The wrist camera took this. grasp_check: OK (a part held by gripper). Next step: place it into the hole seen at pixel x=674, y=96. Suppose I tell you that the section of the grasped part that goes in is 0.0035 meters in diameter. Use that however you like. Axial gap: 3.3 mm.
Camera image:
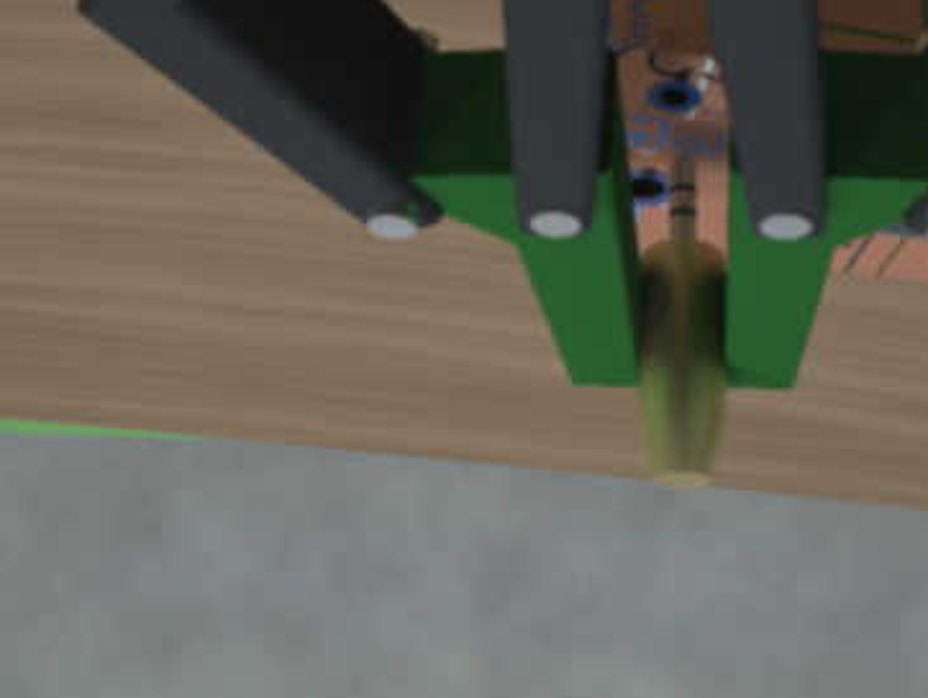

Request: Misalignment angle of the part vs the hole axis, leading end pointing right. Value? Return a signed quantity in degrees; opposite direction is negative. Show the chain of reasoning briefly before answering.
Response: Leading end at [682, 161]
30 mm back along its center line: [682, 376]
If it were straight, that would be at [678, 376]
The difference has a component of 3.9 px right
At about 8.34 px/mm, that's 3.9 / 8.34 = 0.5 mm
Its back end leans asin(0.5 / 30) = 1° that way, so its leading end points left
Final answer: -1

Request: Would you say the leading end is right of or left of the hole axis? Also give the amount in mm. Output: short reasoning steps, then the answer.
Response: Leading end at [682, 161], hole at [674, 96]
Gap along the axis ≈ 3.3 mm
Pushed straight in, it lands at [683, 140]
Its miss has a component of 9.5 px right
Scale that way ≈ 7.93 px/mm
Offset = 9.5 / 7.93 = 1.2 mm
Final answer: right, 1.2 mm

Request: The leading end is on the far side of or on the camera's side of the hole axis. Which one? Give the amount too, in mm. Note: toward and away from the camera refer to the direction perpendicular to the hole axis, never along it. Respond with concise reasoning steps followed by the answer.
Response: Leading end at [682, 161], hole at [674, 96]
Gap along the axis ≈ 3.3 mm
Pushed straight in, it lands at [683, 140]
Its miss has a component of 43.7 px away from the camera
Scale that way ≈ 4.24 px/mm
Offset = 43.7 / 4.24 = 10.3 mm
Final answer: far side, 10.3 mm

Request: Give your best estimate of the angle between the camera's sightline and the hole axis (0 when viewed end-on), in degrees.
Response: 56°

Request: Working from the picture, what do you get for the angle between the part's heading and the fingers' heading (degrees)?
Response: 90°
